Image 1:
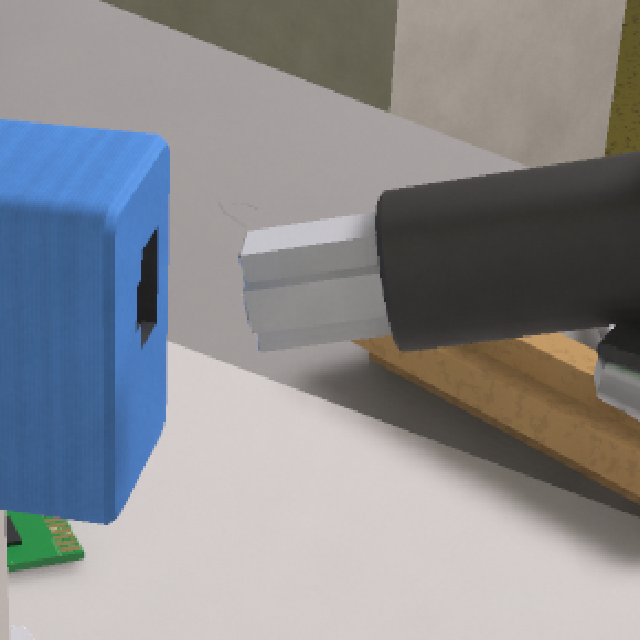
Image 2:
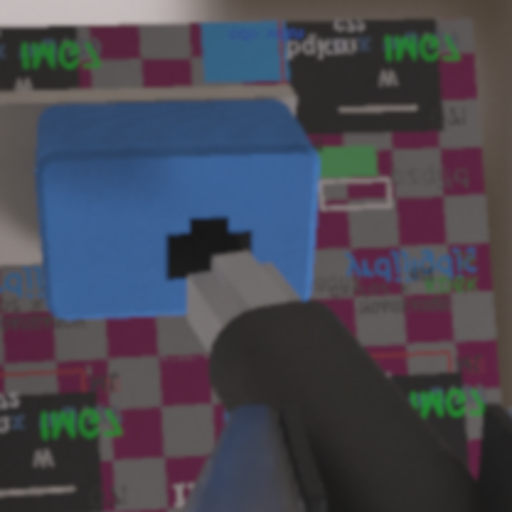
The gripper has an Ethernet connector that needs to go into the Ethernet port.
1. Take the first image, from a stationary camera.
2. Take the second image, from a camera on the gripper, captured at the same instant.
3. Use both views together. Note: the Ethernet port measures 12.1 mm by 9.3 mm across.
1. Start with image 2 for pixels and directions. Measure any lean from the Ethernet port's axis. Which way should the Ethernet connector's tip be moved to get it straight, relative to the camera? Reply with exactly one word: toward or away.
away
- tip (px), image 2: (228, 289)

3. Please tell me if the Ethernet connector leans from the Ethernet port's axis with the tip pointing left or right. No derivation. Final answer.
left

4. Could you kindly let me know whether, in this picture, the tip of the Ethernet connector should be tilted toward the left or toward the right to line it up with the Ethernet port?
The tip should be tilted toward the right.
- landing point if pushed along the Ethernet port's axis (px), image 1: (148, 280)
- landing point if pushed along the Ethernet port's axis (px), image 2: (217, 252)
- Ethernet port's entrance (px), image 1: (149, 288)
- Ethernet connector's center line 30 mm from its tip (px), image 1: (531, 252)
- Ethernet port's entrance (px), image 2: (209, 255)
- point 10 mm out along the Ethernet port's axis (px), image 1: (237, 298)
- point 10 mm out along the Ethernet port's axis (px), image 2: (218, 286)
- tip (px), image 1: (252, 291)
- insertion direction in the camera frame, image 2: [-0.12, -0.54, 0.84]
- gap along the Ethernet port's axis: 12 mm

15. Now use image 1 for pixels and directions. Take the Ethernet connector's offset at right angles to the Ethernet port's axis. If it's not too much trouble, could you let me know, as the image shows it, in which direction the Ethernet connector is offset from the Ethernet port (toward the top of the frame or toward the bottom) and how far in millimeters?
Toward the top of the frame, 1 mm

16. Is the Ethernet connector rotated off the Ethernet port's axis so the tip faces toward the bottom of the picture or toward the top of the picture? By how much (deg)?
down, 14°
